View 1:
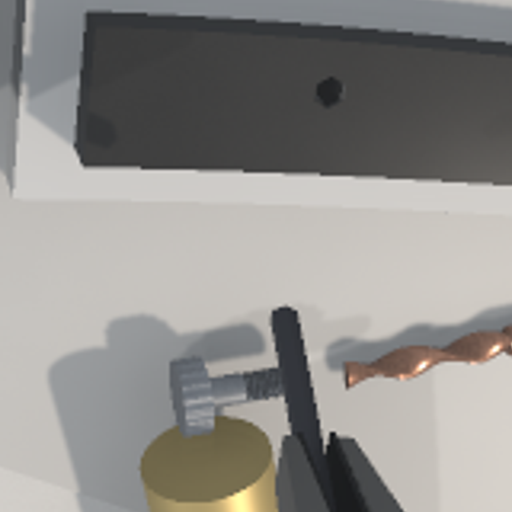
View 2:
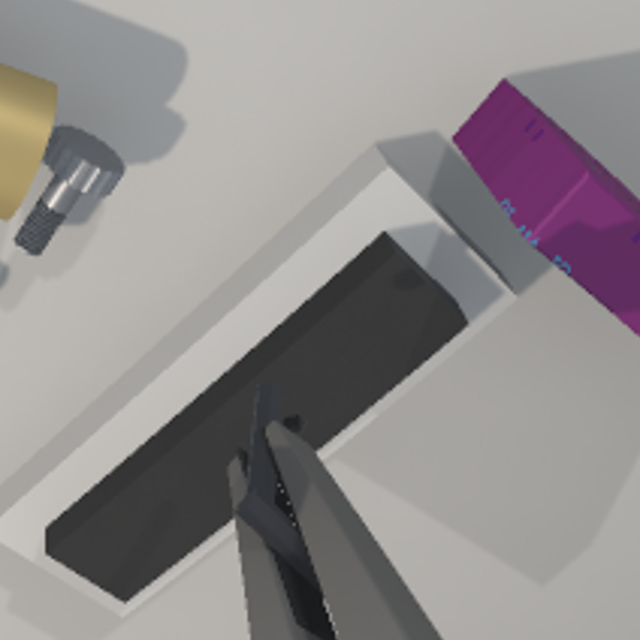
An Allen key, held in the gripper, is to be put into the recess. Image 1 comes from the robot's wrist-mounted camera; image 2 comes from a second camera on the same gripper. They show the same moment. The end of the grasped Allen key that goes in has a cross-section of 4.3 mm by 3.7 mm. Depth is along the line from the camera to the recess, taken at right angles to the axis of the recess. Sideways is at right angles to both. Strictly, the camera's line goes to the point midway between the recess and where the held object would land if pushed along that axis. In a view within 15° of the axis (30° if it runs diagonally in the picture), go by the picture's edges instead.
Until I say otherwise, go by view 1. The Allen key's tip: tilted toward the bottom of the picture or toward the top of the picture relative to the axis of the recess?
Up
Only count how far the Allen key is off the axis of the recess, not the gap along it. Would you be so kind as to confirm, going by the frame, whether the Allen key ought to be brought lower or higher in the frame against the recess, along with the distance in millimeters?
Higher, 25.9 mm
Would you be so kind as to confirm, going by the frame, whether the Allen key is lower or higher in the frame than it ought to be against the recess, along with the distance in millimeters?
Lower, 25.9 mm
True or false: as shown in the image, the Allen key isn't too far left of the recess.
False
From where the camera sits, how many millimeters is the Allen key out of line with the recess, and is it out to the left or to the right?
12.3 mm, to the left
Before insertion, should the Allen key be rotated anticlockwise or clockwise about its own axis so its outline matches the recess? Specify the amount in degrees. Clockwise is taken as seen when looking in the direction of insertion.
Can't tell exactly from this view: somewhere between 20.0 degrees clockwise and 10.0 degrees anticlockwise. A closer look or another angle would help.
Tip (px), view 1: (283, 313)
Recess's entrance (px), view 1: (329, 92)
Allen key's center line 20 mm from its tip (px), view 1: (304, 425)
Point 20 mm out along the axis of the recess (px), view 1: (376, 140)
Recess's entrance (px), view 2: (293, 425)
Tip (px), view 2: (268, 392)
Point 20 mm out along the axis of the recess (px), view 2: (313, 493)
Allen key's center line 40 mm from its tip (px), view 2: (260, 488)
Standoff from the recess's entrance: 24.5 mm
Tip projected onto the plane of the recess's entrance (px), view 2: (244, 312)
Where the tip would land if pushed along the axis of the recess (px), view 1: (238, 239)
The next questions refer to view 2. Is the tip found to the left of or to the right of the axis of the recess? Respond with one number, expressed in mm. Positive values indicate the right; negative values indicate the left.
-2.5
